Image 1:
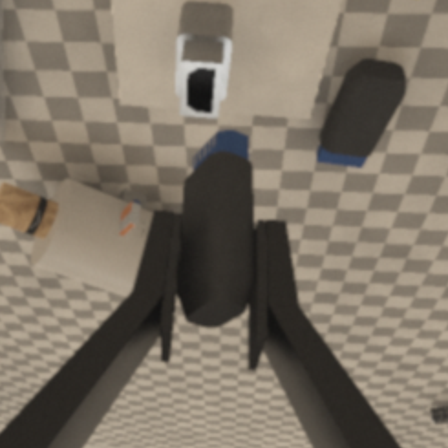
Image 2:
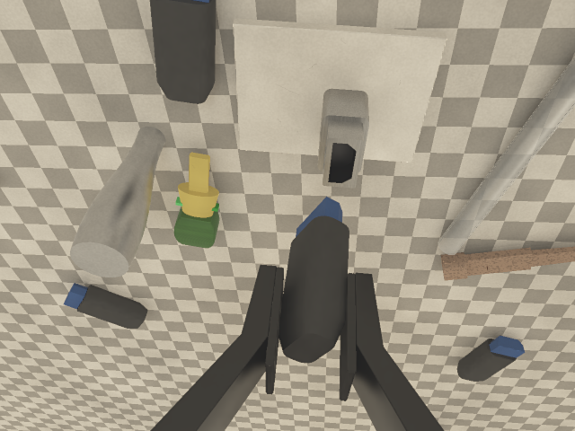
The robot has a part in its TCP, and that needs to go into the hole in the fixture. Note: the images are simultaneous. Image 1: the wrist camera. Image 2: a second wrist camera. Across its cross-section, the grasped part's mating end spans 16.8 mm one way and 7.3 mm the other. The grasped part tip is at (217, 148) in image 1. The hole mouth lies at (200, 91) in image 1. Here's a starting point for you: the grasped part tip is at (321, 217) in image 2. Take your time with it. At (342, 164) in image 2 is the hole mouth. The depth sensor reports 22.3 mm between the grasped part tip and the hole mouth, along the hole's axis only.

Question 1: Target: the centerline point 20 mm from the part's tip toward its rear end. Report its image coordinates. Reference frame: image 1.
(216, 215)
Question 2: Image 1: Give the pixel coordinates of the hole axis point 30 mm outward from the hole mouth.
(192, 175)
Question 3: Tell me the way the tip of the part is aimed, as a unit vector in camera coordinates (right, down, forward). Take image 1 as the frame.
[0.05, -0.78, 0.62]
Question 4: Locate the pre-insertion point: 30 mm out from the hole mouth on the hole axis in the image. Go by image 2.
(341, 234)
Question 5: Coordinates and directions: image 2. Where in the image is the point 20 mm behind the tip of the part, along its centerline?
(316, 270)
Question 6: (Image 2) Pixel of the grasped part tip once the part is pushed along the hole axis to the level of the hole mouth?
(323, 167)
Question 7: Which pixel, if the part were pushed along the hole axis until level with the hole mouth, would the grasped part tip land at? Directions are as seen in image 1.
(221, 87)
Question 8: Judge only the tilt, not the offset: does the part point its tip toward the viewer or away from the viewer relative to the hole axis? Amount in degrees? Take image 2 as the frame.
2° away
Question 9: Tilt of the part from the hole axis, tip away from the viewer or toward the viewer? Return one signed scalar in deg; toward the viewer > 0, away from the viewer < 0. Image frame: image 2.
-2
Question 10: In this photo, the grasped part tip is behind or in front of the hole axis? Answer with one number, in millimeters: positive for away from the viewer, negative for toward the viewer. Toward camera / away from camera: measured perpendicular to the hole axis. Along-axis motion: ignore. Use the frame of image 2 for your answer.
+1.7
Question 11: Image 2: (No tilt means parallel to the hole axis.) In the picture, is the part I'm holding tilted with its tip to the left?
No
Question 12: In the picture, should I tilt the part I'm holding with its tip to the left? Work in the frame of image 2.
Yes
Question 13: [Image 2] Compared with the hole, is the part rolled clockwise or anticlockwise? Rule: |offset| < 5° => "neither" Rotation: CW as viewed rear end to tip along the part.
clockwise
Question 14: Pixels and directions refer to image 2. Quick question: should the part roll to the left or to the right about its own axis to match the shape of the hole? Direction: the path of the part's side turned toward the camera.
left
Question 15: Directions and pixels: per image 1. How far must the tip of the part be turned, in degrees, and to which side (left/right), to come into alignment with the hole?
2 degrees, right
